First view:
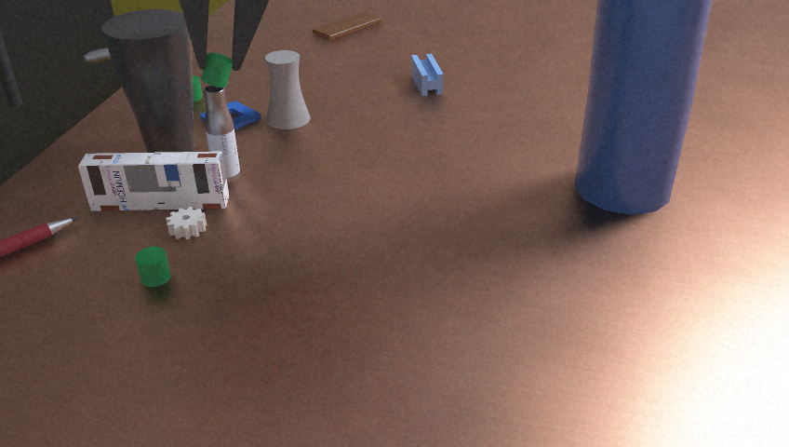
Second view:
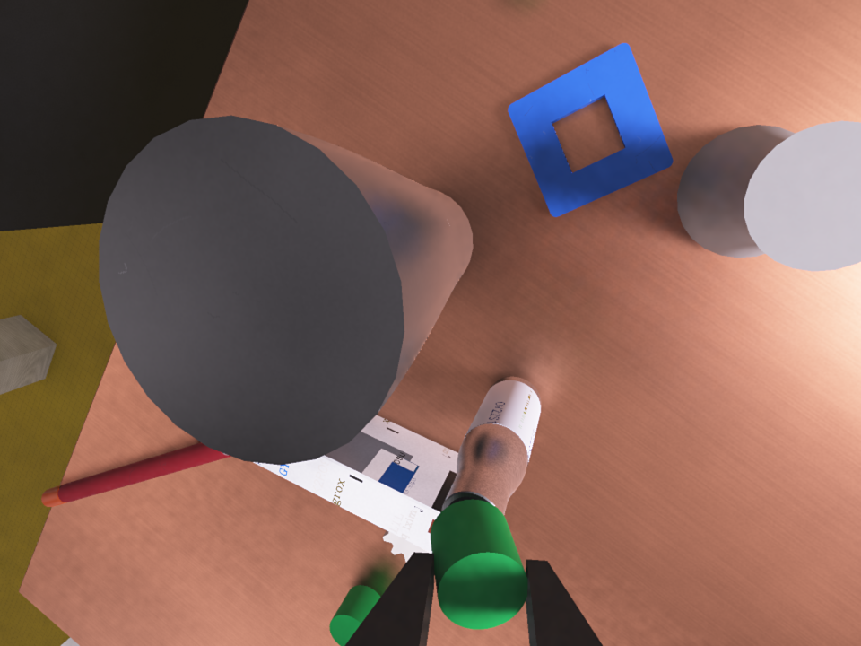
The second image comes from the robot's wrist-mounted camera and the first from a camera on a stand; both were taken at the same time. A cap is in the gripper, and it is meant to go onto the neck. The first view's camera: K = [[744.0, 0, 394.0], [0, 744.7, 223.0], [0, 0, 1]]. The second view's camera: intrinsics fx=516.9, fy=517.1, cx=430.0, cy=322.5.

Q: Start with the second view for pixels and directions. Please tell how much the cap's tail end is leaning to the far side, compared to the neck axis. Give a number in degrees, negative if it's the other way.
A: -7
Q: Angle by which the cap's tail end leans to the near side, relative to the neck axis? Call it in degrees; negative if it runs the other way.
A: 7
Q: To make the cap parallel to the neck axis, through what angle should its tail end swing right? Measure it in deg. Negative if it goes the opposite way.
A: -21
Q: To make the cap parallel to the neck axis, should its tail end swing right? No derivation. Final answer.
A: no
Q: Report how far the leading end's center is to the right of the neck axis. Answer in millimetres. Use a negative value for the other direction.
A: 0.8
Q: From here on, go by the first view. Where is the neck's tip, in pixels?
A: (213, 88)
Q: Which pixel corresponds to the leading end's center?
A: (213, 81)
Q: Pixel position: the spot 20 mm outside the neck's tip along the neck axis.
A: (209, 60)
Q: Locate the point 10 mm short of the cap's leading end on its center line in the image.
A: (217, 68)
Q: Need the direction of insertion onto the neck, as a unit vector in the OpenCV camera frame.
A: [0.00, 0.82, 0.58]
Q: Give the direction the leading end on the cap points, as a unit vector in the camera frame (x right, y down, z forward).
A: [-0.35, 0.84, 0.43]
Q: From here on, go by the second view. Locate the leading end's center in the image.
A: (469, 533)
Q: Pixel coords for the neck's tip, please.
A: (470, 519)
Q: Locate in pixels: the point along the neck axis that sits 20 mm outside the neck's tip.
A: (447, 580)
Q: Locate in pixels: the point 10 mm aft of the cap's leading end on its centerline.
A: (476, 564)
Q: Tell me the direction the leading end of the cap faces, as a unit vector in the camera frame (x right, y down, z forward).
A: [-0.08, -0.25, 0.96]
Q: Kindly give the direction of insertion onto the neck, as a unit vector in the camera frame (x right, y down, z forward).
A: [0.29, -0.25, 0.92]
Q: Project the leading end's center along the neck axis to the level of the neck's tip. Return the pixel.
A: (473, 520)
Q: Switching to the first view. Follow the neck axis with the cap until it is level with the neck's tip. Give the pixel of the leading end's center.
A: (214, 88)
